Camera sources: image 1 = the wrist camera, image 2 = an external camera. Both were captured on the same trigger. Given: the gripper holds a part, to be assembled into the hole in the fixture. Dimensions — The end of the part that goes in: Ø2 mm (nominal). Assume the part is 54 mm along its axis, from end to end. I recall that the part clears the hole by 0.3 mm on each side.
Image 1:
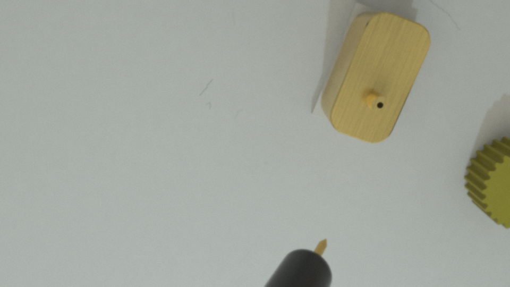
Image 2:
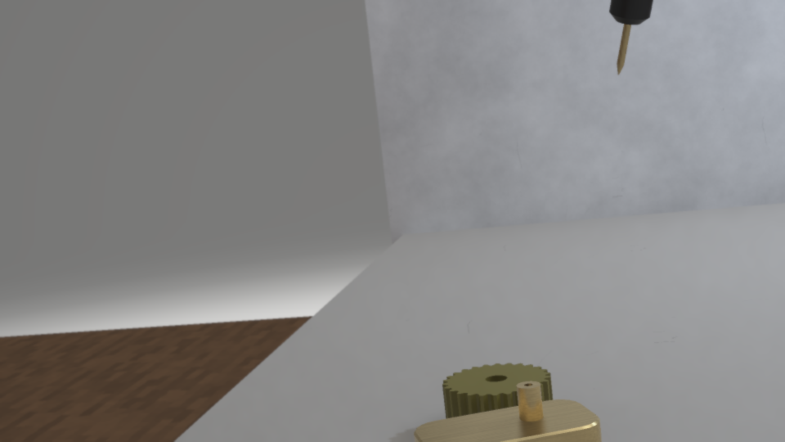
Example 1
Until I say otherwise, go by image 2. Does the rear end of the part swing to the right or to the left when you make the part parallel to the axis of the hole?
left
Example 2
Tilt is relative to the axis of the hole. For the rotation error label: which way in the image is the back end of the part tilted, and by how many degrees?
Right, 13°
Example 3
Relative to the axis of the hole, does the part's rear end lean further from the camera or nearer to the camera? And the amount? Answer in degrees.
nearer, 18°
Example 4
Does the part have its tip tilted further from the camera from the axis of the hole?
yes
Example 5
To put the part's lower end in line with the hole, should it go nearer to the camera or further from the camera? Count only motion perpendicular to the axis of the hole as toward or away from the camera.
further
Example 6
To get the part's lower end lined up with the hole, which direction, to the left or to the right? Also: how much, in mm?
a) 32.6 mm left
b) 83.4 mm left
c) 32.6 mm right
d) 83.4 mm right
a
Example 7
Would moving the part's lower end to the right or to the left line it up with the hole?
left
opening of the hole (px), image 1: (380, 105)
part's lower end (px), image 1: (325, 239)
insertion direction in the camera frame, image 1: [0.00, -0.27, 0.96]
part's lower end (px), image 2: (618, 74)
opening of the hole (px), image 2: (528, 384)
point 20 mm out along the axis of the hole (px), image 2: (522, 319)
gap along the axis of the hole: 88.9 mm
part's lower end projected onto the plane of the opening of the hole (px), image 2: (644, 396)
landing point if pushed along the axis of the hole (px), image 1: (295, 137)
